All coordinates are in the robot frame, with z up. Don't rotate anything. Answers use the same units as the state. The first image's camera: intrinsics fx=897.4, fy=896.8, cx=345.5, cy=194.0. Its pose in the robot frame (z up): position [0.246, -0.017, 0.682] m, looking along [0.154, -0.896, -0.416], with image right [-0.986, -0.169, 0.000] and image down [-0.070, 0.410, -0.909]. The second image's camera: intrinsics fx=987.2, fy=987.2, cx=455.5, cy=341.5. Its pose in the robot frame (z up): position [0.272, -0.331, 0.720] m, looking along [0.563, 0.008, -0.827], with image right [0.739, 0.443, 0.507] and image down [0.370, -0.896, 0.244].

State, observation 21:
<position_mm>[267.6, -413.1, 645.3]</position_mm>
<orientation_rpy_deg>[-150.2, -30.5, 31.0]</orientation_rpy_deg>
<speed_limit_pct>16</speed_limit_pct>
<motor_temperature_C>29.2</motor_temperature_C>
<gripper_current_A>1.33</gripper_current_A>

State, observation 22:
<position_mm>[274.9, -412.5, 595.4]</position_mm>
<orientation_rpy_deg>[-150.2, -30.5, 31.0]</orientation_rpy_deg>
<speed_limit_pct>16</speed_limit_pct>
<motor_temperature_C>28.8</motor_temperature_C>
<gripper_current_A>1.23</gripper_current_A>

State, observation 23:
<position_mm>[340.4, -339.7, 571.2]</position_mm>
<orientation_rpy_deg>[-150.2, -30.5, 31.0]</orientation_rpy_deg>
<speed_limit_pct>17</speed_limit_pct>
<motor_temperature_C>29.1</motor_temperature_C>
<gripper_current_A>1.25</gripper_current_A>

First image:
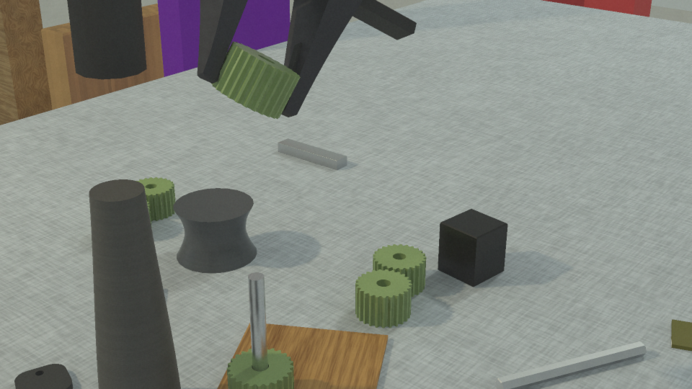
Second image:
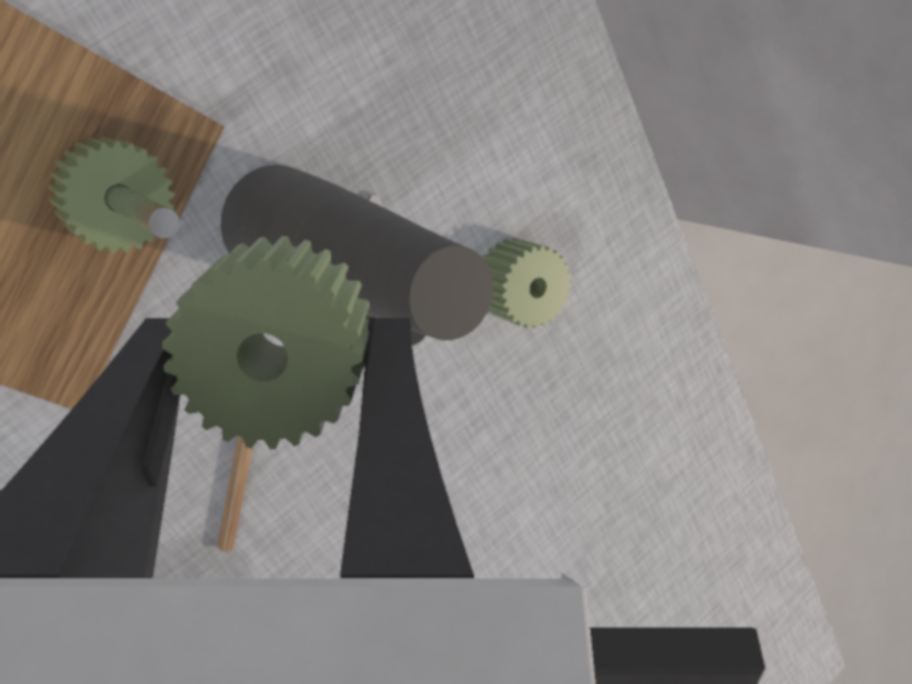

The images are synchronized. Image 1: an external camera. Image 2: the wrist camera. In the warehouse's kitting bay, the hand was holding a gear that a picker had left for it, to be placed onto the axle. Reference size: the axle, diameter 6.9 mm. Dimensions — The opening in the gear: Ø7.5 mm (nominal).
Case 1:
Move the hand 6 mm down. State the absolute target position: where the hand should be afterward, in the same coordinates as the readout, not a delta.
[340.4, -339.7, 565.2]

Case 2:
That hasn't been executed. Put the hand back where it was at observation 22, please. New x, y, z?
[274.9, -412.5, 595.4]

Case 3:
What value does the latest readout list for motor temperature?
29.1 C
